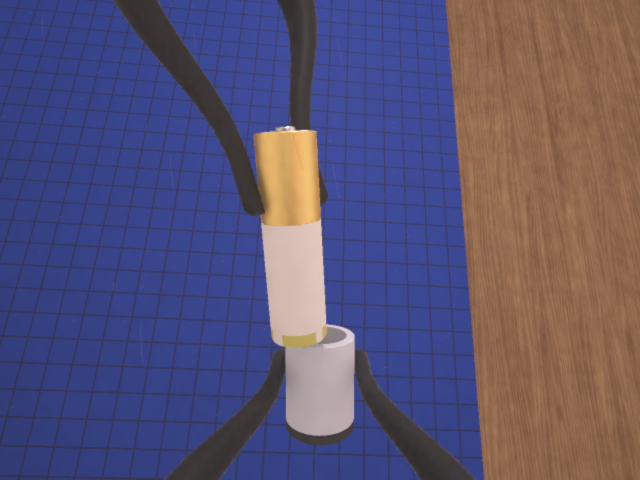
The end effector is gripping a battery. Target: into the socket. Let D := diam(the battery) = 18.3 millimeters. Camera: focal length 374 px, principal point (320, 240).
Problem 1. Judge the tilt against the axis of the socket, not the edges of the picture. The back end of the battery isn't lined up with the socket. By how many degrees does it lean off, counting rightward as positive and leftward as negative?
-3°

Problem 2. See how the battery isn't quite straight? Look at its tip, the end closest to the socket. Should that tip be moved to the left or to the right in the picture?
Left

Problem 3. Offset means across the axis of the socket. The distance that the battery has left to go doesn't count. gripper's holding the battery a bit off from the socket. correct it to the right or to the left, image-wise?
to the right

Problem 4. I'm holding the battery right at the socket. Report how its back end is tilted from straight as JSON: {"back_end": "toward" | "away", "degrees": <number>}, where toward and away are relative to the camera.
{"back_end": "toward", "degrees": 9}

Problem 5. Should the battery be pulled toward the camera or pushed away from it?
pushed

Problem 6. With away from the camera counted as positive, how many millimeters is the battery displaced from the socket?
-12.9 mm
